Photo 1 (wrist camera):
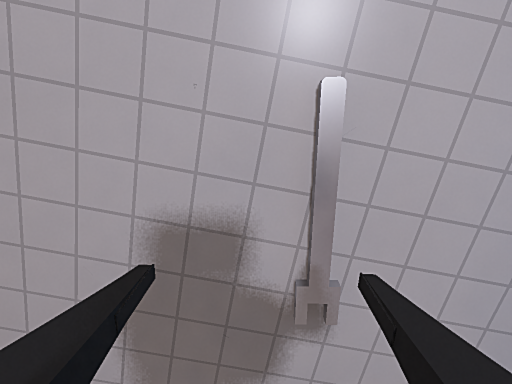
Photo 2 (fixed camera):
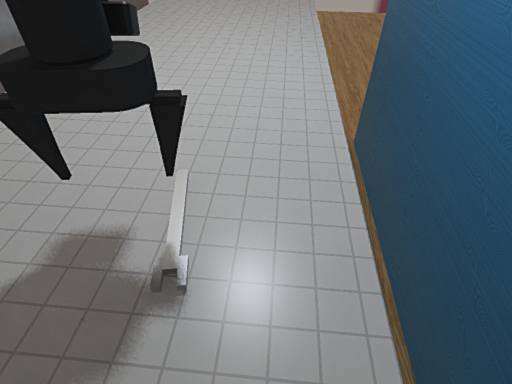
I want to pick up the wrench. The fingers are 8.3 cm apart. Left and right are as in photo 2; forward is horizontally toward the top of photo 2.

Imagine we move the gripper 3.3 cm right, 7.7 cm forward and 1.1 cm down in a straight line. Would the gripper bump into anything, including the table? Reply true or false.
false
